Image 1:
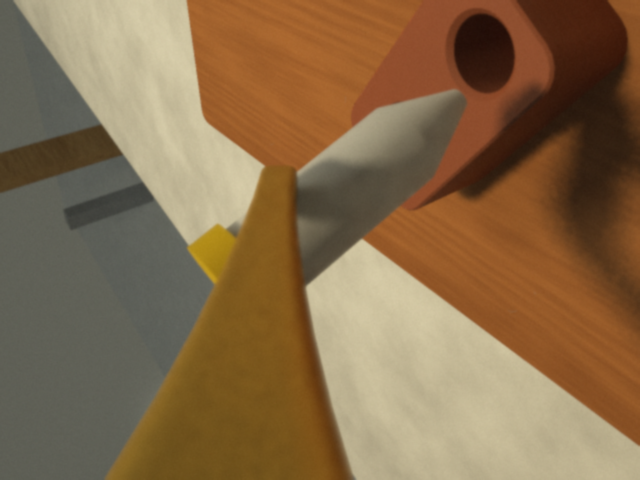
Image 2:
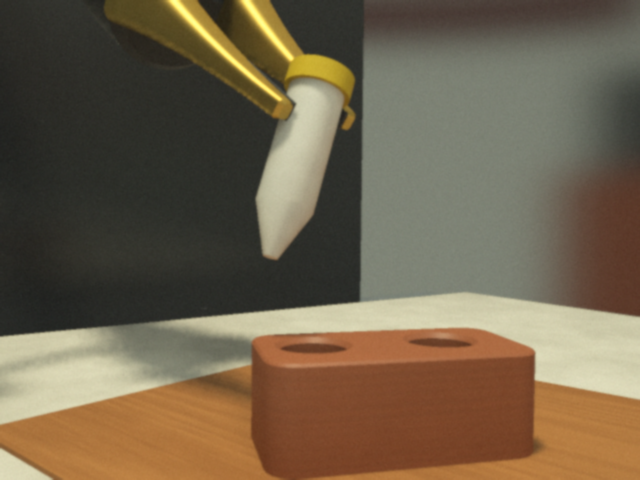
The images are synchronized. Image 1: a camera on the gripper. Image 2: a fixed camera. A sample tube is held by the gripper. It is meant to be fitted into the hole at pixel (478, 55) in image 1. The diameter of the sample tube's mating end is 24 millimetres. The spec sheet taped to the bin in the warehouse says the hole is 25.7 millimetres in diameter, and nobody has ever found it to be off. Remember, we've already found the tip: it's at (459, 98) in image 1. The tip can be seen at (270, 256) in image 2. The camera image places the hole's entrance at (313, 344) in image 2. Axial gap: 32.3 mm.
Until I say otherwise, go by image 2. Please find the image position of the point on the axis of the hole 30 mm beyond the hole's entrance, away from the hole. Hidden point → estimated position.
(314, 266)

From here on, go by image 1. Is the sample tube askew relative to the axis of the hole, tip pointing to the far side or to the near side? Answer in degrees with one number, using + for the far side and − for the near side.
-12

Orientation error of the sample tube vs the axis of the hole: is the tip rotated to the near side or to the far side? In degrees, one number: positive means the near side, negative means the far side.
+12

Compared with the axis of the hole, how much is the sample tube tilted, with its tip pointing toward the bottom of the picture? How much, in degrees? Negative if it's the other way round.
-18

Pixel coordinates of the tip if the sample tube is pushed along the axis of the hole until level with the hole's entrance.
(534, 71)

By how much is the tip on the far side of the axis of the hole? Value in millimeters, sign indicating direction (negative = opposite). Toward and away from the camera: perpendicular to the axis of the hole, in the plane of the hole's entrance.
-20

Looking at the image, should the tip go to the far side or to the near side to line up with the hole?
Far side

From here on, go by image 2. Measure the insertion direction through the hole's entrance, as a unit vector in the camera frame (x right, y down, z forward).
[-0.01, 1.00, 0.04]

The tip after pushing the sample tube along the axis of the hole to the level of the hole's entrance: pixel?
(269, 337)

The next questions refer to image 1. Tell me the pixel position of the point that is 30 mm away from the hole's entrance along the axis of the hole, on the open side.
(410, 77)

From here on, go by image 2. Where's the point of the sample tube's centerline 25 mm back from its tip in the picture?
(286, 198)

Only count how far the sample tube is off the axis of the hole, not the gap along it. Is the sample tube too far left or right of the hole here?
left

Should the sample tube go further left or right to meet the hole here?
right

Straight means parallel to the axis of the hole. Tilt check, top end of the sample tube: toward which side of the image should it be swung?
Left
